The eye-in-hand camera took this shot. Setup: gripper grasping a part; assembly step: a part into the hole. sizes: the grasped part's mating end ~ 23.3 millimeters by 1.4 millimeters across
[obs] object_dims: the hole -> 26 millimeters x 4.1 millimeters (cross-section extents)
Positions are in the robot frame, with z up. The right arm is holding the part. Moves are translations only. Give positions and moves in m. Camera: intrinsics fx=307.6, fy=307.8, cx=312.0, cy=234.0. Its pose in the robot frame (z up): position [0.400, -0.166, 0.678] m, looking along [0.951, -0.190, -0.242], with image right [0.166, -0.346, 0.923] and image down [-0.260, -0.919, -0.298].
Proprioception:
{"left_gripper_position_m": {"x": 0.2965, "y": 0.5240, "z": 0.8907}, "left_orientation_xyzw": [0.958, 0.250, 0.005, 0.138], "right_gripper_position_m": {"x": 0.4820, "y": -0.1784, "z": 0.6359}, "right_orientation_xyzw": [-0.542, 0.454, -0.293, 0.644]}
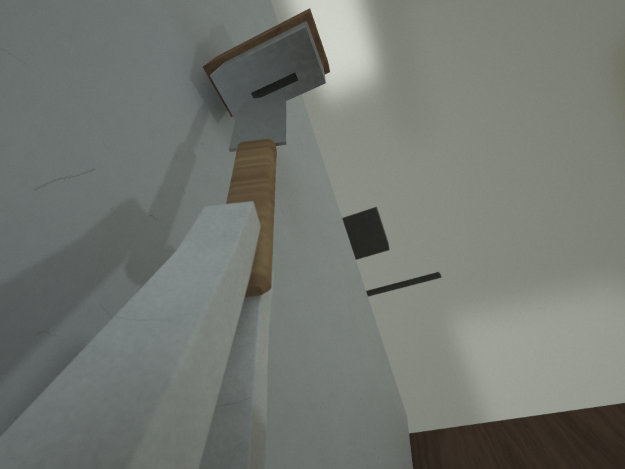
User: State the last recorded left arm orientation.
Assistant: [0.958, 0.250, 0.005, 0.138]

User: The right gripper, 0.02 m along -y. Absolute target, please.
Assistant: {"x": 0.4820, "y": -0.1984, "z": 0.6359}
